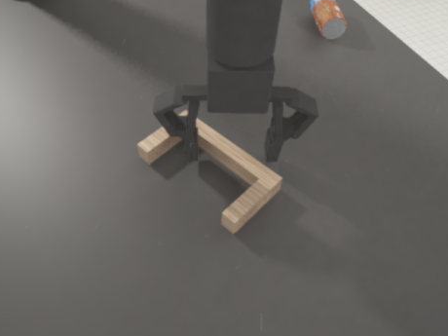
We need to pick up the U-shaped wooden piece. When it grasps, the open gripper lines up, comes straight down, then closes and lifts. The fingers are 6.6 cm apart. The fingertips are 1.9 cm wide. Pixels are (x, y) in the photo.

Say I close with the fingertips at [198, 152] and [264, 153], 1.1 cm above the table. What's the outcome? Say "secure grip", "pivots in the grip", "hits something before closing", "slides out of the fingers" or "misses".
secure grip
